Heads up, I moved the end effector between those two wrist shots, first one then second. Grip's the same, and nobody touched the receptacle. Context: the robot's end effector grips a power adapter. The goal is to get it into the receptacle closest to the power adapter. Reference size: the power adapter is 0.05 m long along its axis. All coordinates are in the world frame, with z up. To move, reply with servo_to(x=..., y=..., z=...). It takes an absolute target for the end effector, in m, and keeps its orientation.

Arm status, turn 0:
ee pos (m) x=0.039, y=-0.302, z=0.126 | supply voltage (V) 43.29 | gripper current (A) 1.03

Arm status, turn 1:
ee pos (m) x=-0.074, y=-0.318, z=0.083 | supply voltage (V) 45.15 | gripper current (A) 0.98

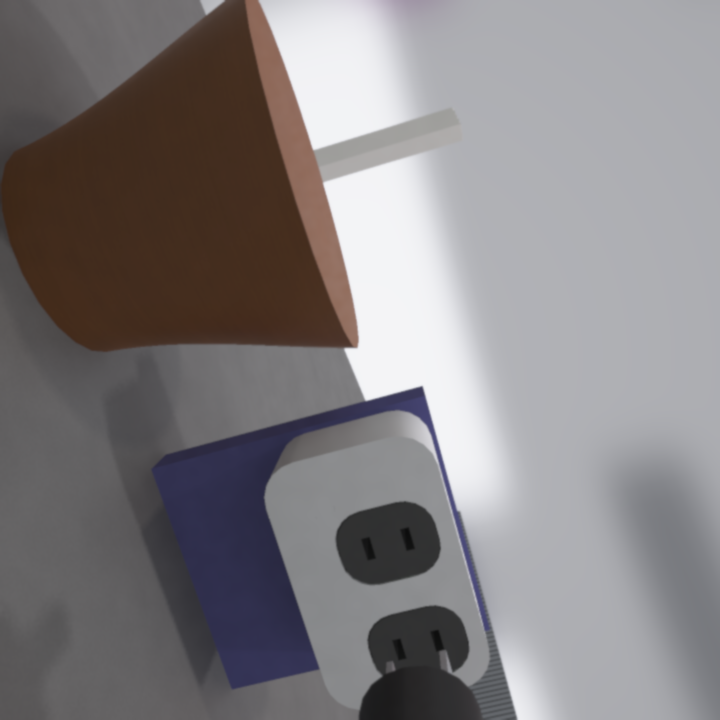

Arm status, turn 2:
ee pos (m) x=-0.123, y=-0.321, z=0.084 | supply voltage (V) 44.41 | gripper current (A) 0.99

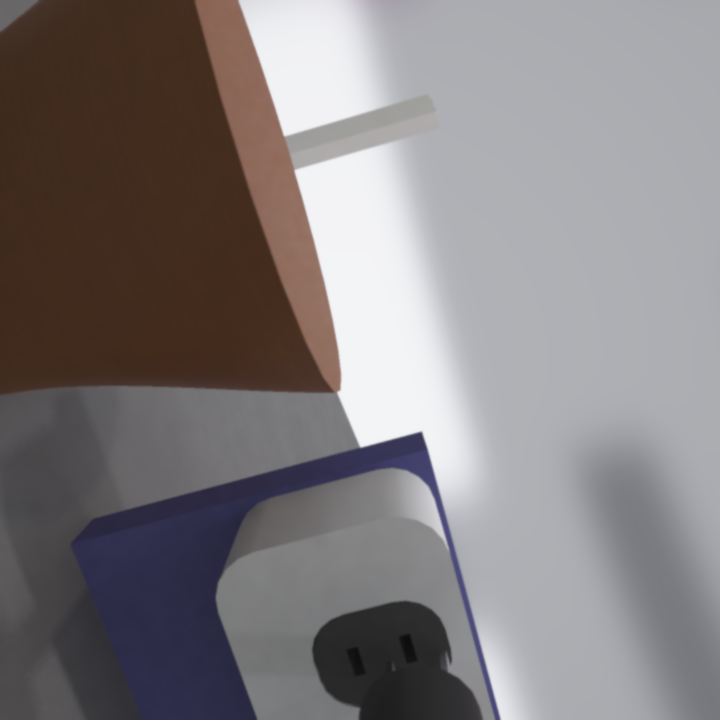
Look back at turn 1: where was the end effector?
x=-0.074, y=-0.318, z=0.083

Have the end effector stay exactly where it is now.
servo_to(x=-0.123, y=-0.321, z=0.084)
